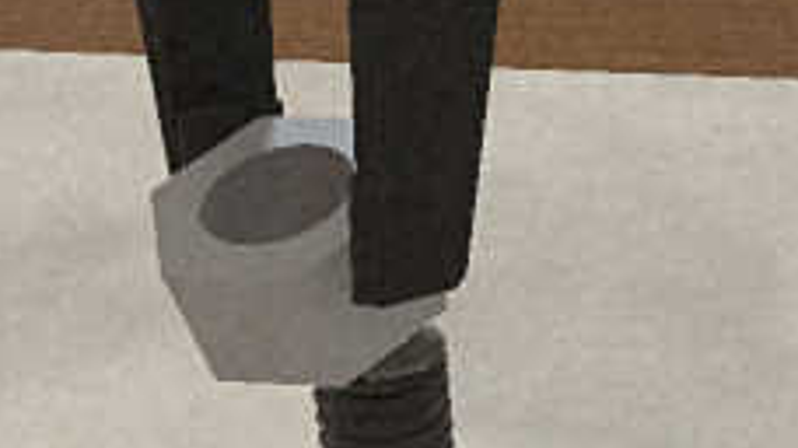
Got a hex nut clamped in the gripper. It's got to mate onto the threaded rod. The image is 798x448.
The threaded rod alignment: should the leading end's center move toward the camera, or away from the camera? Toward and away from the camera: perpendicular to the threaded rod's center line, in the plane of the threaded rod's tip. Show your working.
Leading end at (324, 303), threaded rod at (376, 339)
Gap along the axis ≈ 7.1 mm
Pushed straight on, it lands at (331, 353)
Its miss has a component of 11.3 px toward the camera
Scale that way ≈ 3.07 px/mm
Offset = 11.3 / 3.07 = 3.7 mm
Answer: Away
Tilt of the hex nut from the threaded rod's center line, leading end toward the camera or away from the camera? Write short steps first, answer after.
If it were straight, the hex nut would be seen about 68° from end-on
It's seen about 56° from end-on
Its tail end leans 68 - 56 = 12° toward the camera, so its leading end points away from the camera
Answer: Away
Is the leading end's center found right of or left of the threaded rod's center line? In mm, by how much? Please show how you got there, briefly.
Leading end at (324, 303), threaded rod at (376, 339)
Gap along the axis ≈ 7.1 mm
Pushed straight on, it lands at (331, 353)
Its miss has a component of 46.7 px left
Scale that way ≈ 7.35 px/mm
Offset = 46.7 / 7.35 = 6.4 mm
Answer: Left, 6.4 mm
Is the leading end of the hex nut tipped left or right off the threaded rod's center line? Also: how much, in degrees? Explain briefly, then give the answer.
Leading end at (324, 303)
10 mm back along its center line: (297, 240)
If it were straight, that would be at (315, 229)
The difference has a component of 19.1 px left
At about 7.88 px/mm, that's 19.1 / 7.88 = 2.4 mm
Its tail end leans asin(2.4 / 10) = 14° that way, so its leading end points right
Answer: Right, 14°
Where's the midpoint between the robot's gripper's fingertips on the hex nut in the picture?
(319, 257)
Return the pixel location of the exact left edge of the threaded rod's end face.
(310, 343)
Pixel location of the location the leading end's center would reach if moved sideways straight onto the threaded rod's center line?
(371, 290)
